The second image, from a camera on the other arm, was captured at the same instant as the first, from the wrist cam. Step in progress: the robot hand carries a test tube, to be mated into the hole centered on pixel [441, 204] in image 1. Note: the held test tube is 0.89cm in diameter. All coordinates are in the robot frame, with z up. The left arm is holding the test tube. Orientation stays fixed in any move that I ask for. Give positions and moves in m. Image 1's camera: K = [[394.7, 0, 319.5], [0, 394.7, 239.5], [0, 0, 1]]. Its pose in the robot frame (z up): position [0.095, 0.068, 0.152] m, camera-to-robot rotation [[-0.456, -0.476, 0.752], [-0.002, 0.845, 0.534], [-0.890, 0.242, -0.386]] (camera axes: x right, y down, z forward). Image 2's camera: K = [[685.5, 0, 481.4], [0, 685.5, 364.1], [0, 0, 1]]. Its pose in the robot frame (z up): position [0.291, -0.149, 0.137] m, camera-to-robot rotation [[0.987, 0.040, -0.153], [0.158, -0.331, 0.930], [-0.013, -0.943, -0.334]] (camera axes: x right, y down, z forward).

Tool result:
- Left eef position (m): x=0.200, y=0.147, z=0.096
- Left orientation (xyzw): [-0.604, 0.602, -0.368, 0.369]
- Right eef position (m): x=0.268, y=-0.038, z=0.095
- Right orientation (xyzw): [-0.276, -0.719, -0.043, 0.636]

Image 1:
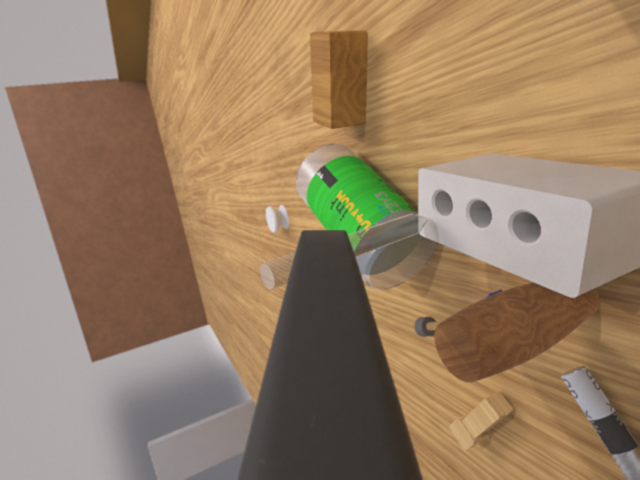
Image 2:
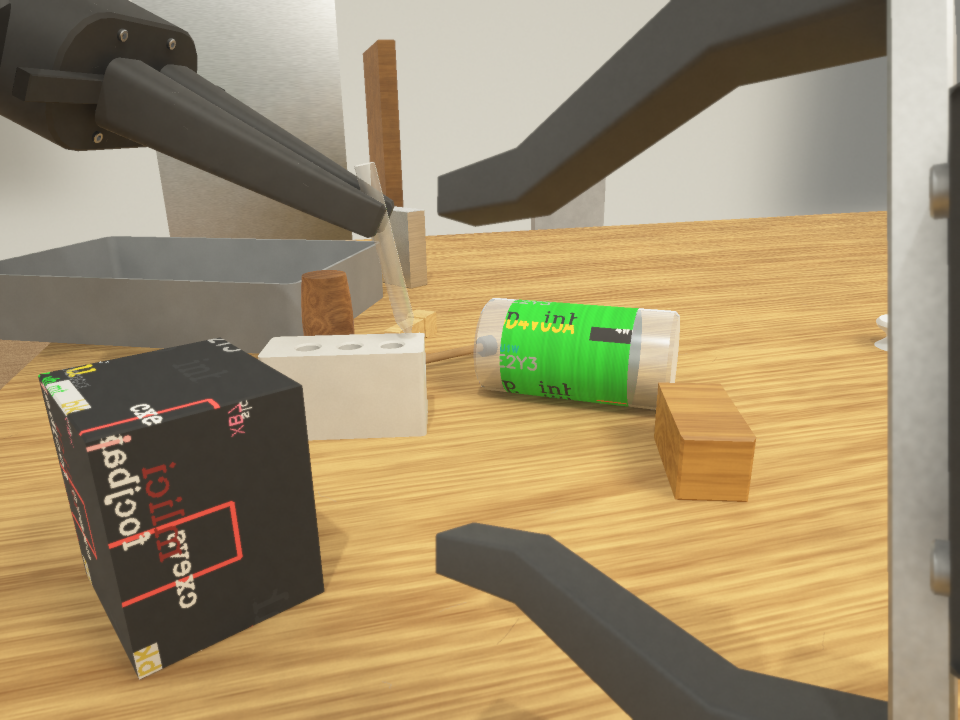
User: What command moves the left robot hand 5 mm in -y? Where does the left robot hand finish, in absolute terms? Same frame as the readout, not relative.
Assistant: x=0.200, y=0.142, z=0.096

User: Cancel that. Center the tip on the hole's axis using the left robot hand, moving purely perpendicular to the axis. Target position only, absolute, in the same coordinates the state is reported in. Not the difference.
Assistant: x=0.194, y=0.137, z=0.096
